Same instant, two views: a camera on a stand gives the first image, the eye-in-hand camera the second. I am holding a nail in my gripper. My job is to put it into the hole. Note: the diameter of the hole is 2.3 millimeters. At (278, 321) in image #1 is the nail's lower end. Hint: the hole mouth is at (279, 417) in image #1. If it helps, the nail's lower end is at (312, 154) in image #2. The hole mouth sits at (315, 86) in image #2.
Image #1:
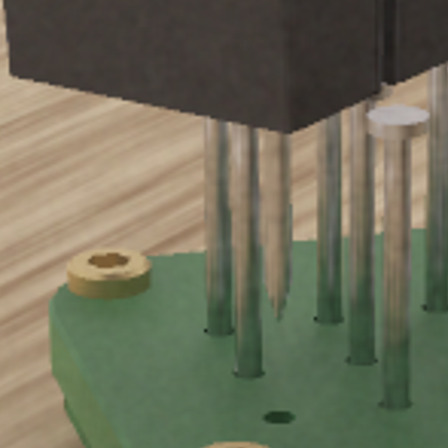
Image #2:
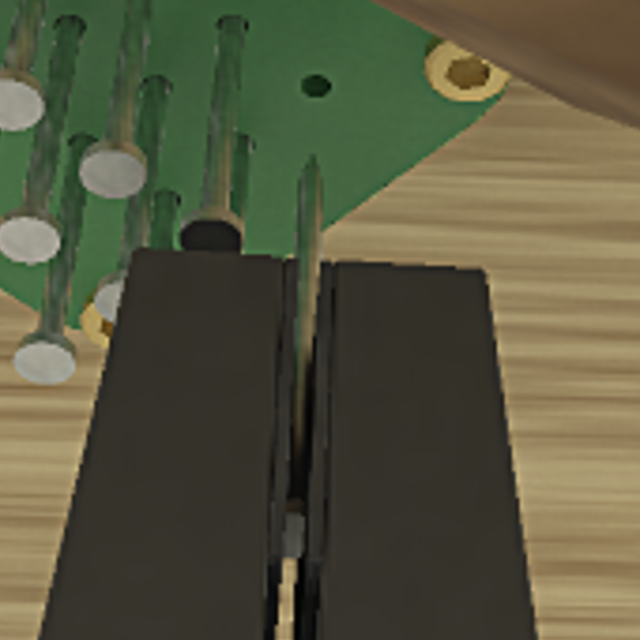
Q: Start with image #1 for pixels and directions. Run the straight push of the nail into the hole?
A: Yes. It's lined up and straight, so guide it straight in.
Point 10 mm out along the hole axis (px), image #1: (278, 279)
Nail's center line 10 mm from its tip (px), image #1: (277, 179)
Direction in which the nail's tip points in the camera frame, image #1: [0.01, 0.91, 0.41]
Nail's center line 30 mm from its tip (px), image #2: (293, 519)
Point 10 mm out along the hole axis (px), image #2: (311, 185)
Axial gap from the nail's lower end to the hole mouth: 7.0 mm
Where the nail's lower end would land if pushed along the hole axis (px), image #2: (315, 86)
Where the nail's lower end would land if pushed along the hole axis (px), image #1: (279, 417)
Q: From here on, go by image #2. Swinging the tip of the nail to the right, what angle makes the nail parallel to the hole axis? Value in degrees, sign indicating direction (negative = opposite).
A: -0.2
